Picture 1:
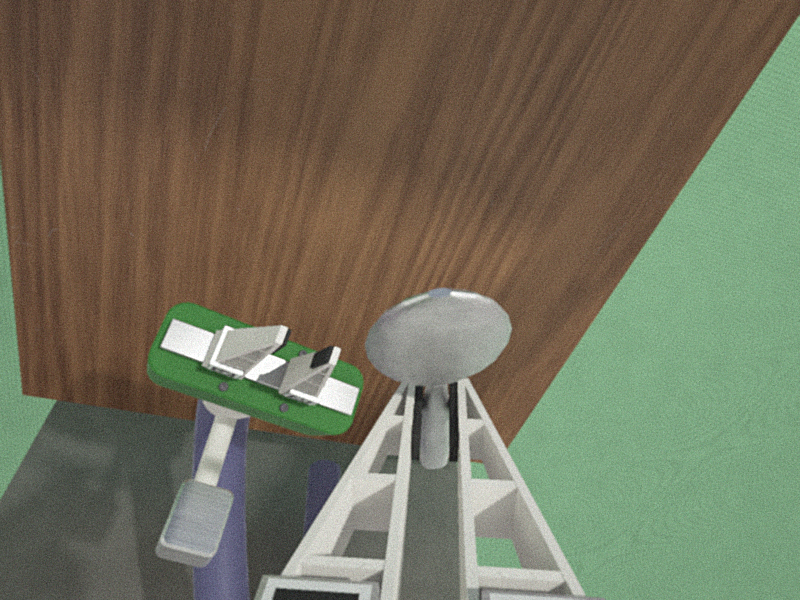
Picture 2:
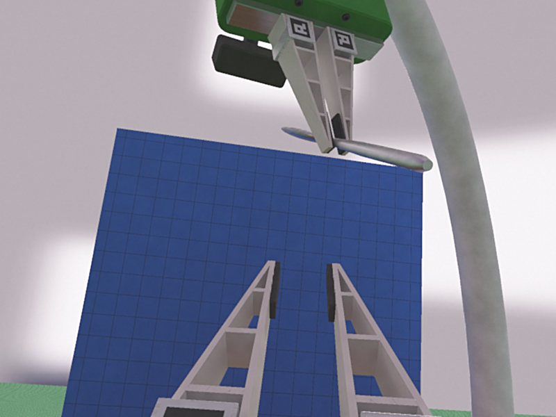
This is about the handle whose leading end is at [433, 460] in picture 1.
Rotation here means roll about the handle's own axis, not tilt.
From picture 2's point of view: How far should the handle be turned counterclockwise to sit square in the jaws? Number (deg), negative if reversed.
+9

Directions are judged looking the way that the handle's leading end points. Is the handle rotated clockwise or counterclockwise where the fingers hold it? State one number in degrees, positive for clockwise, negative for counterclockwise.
-9

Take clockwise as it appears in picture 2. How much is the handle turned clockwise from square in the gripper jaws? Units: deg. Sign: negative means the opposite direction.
+9

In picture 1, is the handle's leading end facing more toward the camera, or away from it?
away
